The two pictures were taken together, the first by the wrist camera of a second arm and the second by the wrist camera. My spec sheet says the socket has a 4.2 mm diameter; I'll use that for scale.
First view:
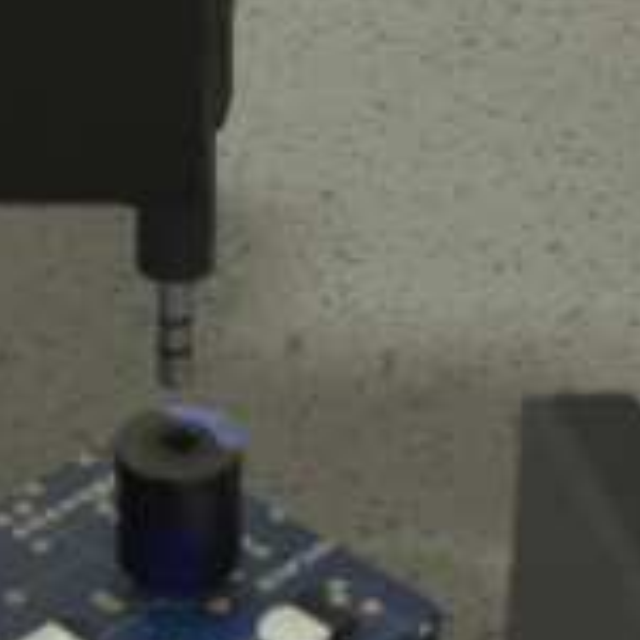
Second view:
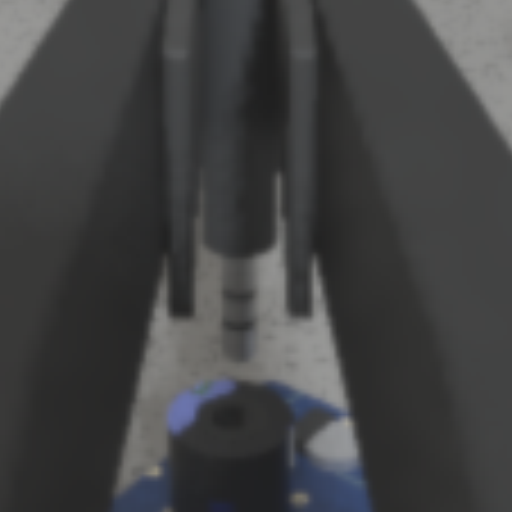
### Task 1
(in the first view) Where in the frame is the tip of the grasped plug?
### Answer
x=174, y=383
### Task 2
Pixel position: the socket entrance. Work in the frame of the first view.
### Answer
x=179, y=442
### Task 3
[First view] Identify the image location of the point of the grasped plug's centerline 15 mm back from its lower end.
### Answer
x=175, y=254
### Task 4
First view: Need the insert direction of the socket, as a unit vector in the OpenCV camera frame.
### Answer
[0.05, 0.78, 0.62]
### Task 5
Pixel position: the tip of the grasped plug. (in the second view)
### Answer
x=239, y=356
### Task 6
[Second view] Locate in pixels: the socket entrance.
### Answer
x=230, y=417
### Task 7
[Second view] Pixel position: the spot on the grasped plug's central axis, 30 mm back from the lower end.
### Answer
x=239, y=92
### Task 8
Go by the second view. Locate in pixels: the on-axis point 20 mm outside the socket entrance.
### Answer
x=230, y=251
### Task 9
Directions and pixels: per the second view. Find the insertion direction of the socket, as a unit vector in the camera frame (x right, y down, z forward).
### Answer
[0.01, 0.92, 0.38]
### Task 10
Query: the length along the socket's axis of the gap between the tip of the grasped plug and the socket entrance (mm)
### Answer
7.8 mm
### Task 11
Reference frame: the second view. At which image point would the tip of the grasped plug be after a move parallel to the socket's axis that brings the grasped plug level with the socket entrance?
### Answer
x=239, y=419
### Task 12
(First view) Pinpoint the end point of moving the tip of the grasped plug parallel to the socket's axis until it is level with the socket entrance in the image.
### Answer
x=174, y=446
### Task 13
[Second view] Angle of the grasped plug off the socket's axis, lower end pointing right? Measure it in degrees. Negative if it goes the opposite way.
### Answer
0
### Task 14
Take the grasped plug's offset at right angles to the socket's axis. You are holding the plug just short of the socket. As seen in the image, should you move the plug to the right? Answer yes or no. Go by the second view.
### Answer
No
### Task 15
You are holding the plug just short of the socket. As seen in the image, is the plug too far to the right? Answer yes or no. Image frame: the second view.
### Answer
Yes
